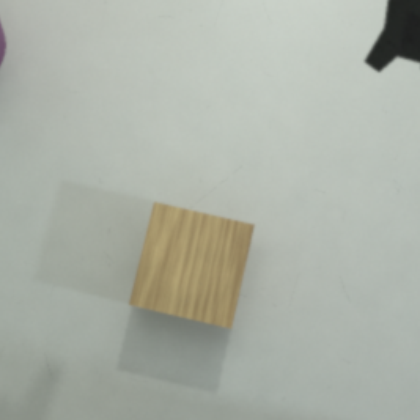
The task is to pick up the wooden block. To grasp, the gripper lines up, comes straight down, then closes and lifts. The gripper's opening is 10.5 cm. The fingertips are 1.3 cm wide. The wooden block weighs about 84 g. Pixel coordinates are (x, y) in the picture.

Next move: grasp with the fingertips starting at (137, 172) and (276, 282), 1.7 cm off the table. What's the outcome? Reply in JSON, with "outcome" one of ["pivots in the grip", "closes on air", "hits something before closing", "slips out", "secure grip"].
{"outcome": "slips out"}
